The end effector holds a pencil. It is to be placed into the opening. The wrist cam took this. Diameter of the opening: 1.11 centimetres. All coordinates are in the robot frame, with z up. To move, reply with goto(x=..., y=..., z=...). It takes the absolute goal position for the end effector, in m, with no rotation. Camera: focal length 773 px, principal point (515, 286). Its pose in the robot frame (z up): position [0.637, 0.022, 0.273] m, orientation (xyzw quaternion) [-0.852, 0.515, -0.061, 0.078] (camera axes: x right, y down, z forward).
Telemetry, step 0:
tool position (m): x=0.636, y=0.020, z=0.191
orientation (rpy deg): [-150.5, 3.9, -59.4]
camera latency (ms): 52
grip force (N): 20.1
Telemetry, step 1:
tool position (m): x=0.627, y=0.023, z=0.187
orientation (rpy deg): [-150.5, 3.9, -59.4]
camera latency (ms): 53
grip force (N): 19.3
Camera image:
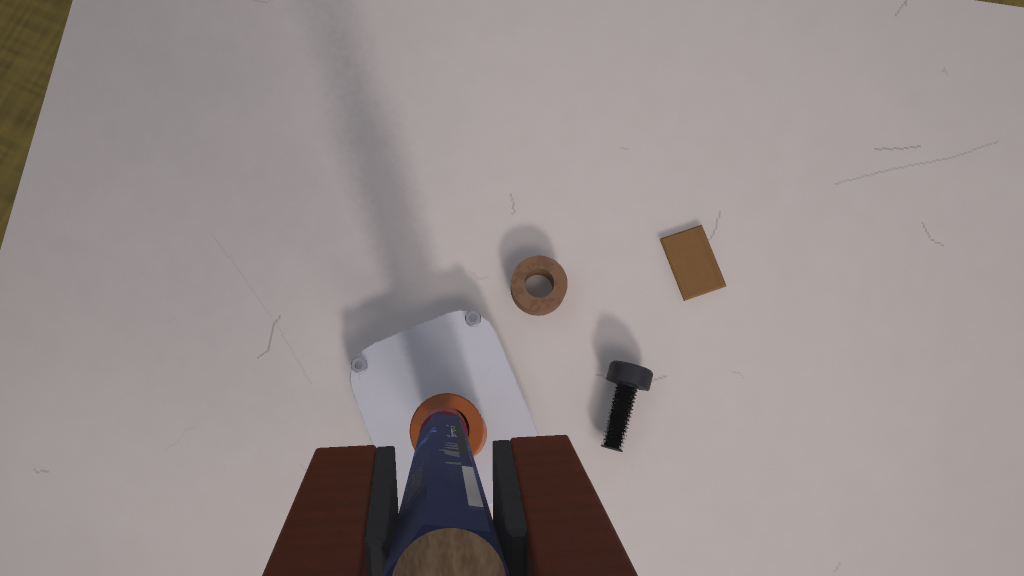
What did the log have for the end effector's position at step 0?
x=0.636, y=0.020, z=0.191
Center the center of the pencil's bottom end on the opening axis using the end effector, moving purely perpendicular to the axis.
goto(x=0.627, y=0.023, z=0.187)
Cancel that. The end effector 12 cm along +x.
goto(x=0.747, y=0.023, z=0.187)
